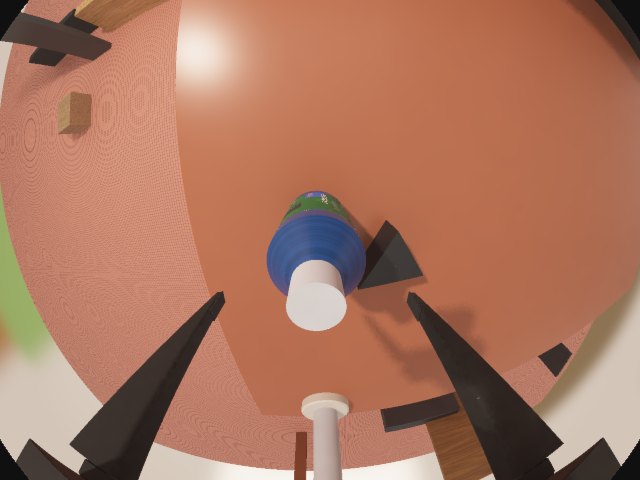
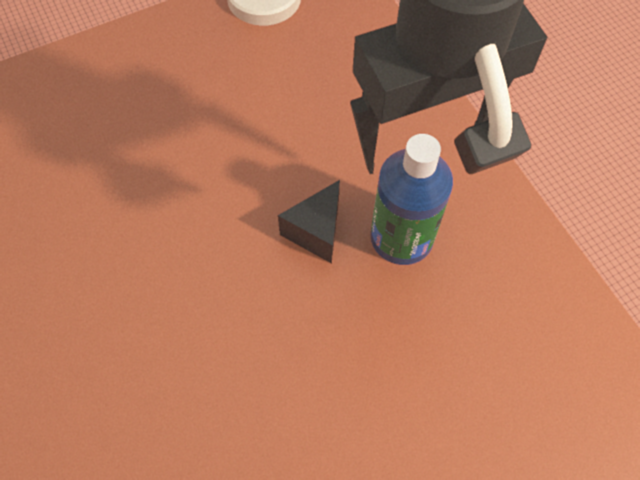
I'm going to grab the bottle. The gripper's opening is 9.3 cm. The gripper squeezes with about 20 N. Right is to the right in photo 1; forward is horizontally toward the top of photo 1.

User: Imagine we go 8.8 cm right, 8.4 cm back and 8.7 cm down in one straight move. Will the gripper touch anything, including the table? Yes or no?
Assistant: No
